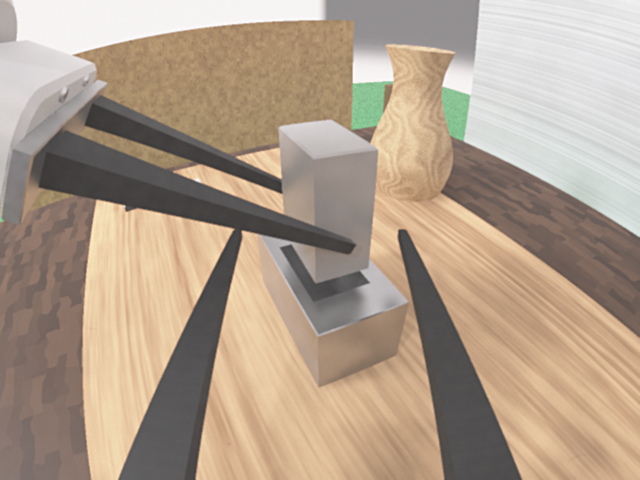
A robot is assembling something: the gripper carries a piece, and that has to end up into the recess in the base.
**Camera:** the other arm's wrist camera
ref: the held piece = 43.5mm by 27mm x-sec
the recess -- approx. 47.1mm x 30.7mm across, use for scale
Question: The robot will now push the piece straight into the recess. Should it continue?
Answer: Yes. It's lined up and straight, so guide it straight in.
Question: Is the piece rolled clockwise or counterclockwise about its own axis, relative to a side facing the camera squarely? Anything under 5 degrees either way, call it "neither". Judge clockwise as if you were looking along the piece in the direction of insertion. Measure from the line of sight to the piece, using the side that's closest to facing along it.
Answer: Counterclockwise
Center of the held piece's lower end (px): (324, 251)
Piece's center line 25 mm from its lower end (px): (324, 208)
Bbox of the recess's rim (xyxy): [279, 234, 370, 302]
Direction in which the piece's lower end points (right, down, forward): [0.01, 0.82, 0.57]
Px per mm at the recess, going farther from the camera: 1.2
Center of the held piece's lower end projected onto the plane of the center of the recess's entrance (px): (324, 264)
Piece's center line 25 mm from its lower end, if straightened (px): (324, 208)
